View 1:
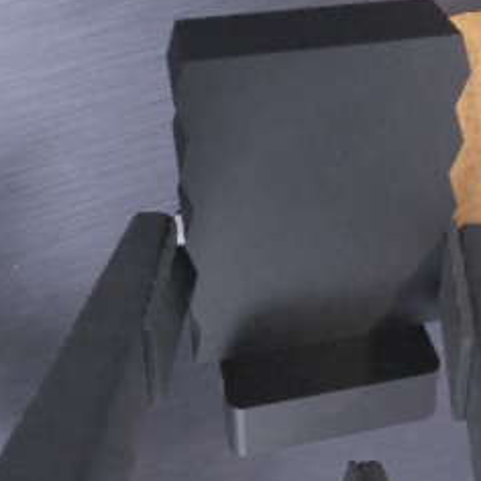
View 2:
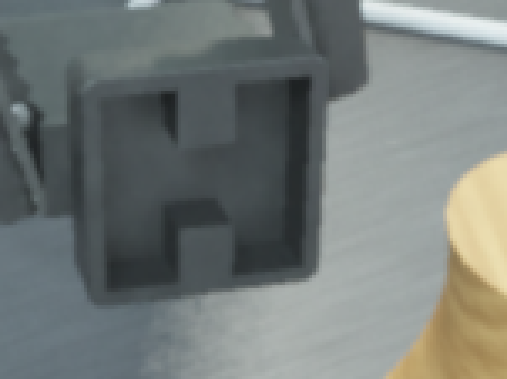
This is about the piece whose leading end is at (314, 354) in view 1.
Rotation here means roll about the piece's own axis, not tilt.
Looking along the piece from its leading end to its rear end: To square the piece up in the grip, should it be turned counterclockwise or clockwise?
Counterclockwise

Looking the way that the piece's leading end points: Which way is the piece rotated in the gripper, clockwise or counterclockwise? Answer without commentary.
Counterclockwise
